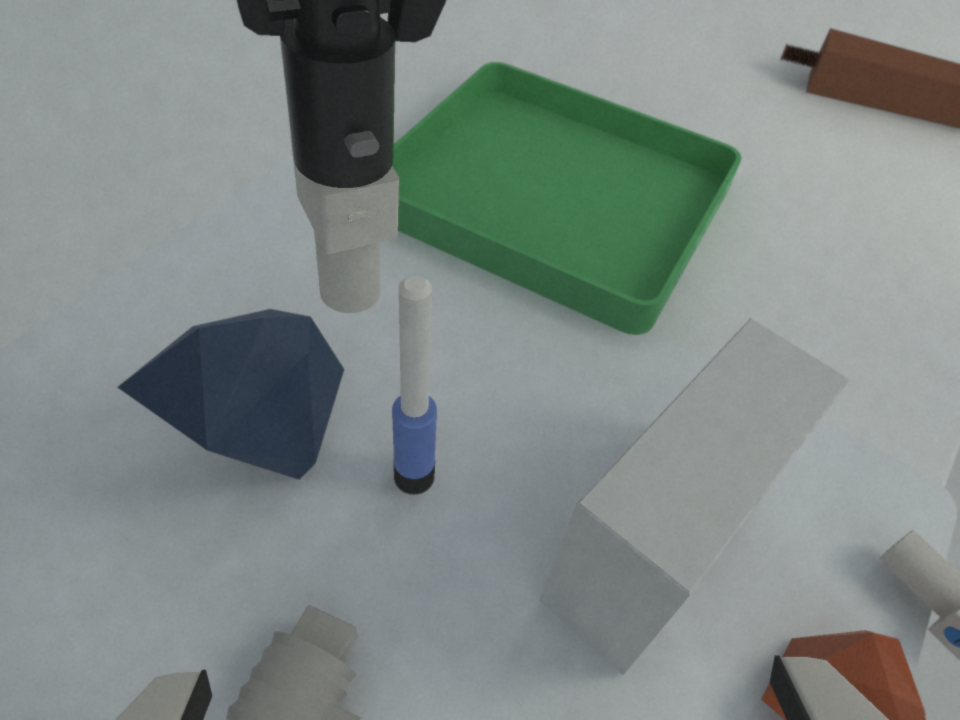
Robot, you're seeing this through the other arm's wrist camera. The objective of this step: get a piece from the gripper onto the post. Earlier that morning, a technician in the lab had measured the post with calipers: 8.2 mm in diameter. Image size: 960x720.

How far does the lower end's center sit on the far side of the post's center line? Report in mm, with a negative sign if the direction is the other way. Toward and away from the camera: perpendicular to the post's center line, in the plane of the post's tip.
-3

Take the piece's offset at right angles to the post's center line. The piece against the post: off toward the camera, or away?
toward the camera

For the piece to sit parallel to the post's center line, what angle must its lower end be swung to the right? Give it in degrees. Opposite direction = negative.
2.0

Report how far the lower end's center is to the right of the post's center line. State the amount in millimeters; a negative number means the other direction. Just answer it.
-16

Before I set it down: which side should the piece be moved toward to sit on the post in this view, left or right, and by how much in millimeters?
Right, 16 millimeters
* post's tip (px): (415, 284)
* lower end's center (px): (350, 292)
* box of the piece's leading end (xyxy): [320, 270, 380, 314]
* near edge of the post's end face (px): (415, 292)
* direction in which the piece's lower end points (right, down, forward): [-0.11, 0.62, 0.78]
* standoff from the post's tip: 1 mm
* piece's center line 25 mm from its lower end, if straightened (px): (342, 209)
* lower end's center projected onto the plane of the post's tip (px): (350, 294)
